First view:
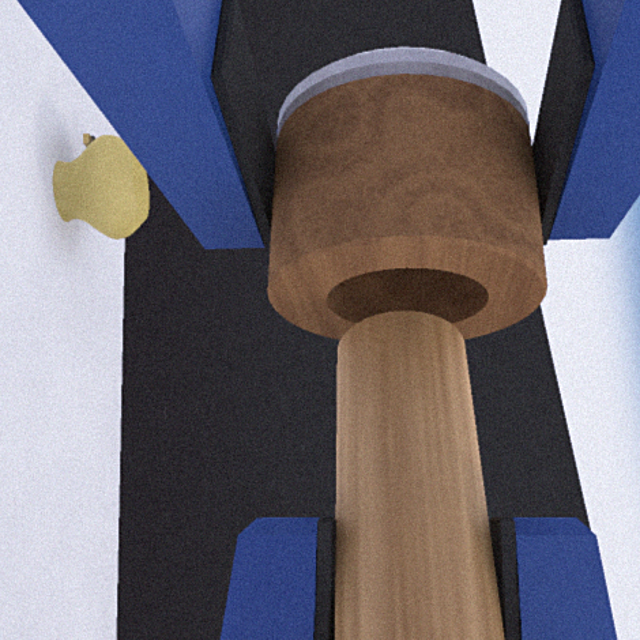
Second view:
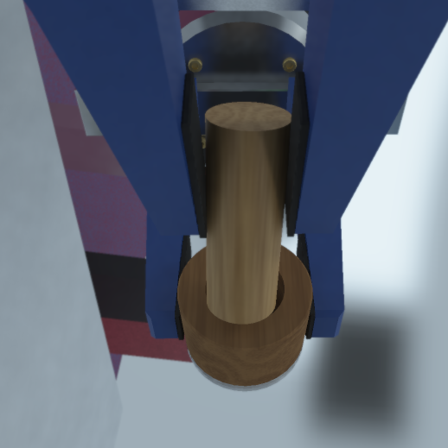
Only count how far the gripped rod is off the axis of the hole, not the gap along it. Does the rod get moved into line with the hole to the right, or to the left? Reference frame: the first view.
right
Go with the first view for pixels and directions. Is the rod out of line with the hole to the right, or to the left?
left
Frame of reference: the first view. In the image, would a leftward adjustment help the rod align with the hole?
No
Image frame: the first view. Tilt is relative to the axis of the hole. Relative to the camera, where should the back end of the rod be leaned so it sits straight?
Away from the camera
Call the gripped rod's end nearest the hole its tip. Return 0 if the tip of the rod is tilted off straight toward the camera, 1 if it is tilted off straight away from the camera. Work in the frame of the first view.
1
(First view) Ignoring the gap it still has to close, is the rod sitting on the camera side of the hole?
No
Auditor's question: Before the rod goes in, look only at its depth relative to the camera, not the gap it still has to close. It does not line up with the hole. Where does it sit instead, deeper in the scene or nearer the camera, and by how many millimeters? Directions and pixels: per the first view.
Deeper in the scene, 5.7 mm
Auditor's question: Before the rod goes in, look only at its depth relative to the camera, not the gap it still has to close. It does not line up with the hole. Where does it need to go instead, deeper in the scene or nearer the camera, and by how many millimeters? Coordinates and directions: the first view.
Nearer the camera, 5.7 mm
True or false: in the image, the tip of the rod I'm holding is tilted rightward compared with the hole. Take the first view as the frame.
False
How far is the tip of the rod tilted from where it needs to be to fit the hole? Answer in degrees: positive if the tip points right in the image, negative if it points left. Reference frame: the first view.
-2°
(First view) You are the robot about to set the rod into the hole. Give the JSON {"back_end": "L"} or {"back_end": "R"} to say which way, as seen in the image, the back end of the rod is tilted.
{"back_end": "R"}
